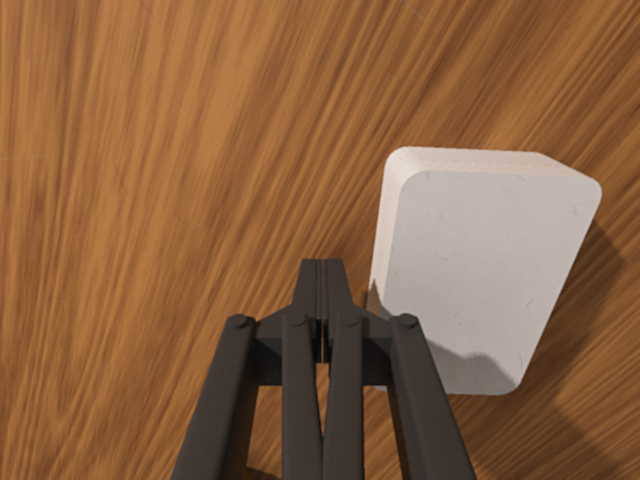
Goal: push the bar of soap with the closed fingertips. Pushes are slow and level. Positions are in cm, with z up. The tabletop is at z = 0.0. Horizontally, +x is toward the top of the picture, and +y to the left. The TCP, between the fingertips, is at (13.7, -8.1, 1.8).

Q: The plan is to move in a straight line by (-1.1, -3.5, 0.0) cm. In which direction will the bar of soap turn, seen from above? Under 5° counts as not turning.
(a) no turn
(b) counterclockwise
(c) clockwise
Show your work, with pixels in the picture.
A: The push goes from (322, 279) to (415, 304).
In the picture, it goes mostly right.
The center of mass is at (455, 280). Projected to the push's height, it's at (459, 286).
The push's line passes below the center of mass.
Pushing right, below the center of mass, turns it counterclockwise.
Answer: b
